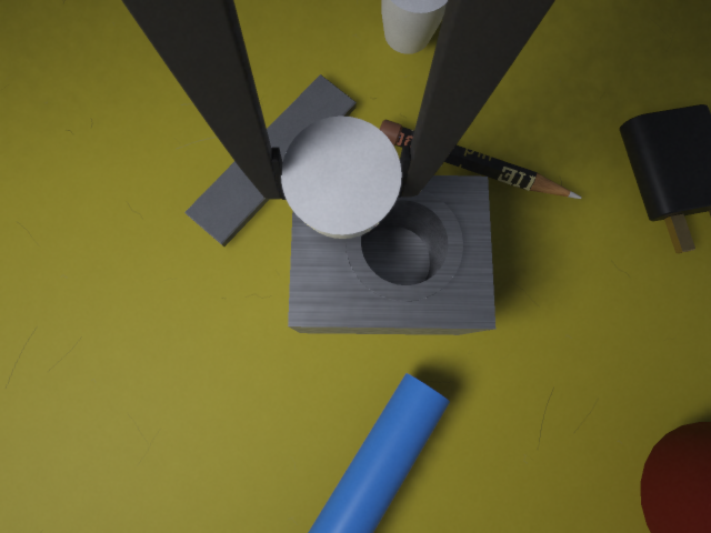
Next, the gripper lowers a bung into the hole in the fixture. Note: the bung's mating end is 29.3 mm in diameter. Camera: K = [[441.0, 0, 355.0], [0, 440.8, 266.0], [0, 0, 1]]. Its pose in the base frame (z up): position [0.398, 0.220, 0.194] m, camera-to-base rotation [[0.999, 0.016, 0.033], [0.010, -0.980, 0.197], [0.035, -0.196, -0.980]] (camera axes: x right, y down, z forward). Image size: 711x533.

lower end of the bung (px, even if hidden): (343, 200)
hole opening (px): (404, 242)
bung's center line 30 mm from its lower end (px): (341, 176)
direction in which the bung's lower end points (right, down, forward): [-0.01, 0.06, 1.00]
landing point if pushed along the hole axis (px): (343, 208)
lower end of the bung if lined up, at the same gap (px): (408, 236)
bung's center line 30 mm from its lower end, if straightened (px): (344, 161)
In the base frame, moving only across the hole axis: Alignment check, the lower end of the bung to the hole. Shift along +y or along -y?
-y
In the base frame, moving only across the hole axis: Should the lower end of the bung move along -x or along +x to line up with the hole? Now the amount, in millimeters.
+x, 21.1 mm
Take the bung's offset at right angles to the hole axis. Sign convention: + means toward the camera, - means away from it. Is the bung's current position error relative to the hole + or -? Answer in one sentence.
The error is -.
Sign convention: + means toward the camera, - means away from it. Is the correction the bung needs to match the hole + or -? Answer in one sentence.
The correction is +.
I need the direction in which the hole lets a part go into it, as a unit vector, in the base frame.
[0.00, 0.00, -1.00]
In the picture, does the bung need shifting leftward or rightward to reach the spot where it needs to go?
It needs shifting rightward.
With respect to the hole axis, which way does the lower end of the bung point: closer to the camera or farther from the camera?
farther
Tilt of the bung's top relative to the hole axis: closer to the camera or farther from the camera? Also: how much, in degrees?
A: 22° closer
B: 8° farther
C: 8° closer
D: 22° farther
C
